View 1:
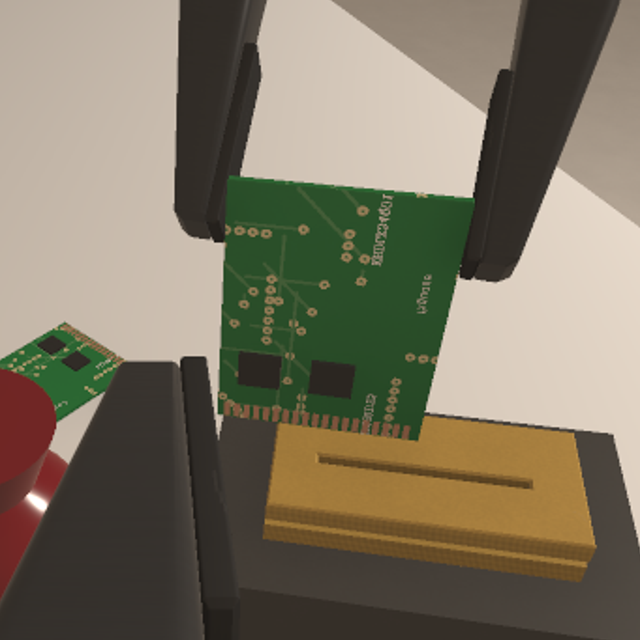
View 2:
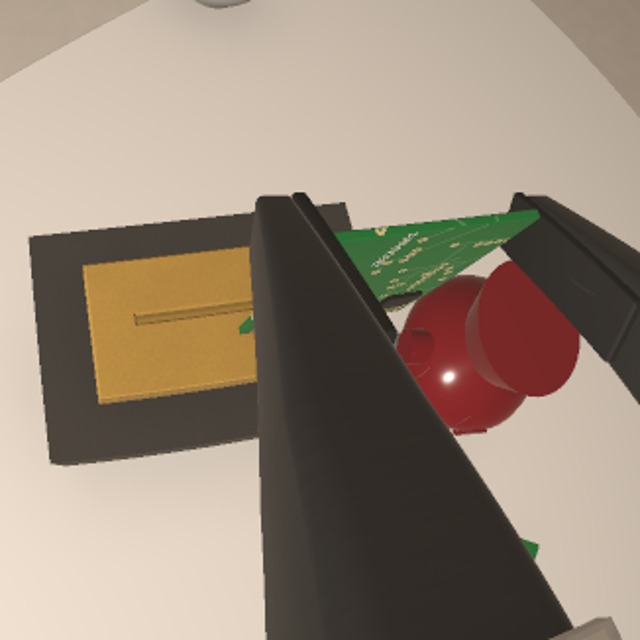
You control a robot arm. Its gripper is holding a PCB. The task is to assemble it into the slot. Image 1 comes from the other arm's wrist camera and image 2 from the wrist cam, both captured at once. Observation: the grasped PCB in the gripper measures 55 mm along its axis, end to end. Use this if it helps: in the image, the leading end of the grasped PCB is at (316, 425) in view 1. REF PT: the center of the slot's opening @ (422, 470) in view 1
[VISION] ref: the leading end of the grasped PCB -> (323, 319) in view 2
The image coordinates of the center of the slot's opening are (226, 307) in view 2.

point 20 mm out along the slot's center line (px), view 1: (441, 395)
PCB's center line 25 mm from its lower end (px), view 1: (329, 329)
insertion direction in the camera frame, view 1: [0.01, 0.75, 0.67]
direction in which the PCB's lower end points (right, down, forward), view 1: [0.01, 0.75, 0.67]
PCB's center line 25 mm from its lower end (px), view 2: (368, 286)
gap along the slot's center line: 2 mm
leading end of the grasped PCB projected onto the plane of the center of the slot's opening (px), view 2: (319, 322)
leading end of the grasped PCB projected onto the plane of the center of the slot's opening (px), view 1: (315, 434)

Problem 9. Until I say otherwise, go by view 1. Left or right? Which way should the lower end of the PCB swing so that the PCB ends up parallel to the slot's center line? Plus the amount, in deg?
0°

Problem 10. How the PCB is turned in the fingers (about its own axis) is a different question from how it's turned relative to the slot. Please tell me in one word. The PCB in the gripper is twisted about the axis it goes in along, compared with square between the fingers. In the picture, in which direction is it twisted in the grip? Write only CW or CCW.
CCW

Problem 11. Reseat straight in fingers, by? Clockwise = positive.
+5°

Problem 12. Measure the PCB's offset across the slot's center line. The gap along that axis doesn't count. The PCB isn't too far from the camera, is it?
Yes, it is.

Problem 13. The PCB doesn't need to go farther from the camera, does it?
No, it doesn't.

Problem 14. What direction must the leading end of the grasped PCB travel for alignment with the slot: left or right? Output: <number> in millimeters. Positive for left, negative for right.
-22

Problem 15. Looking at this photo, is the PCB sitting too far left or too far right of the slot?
It's sitting too far left.
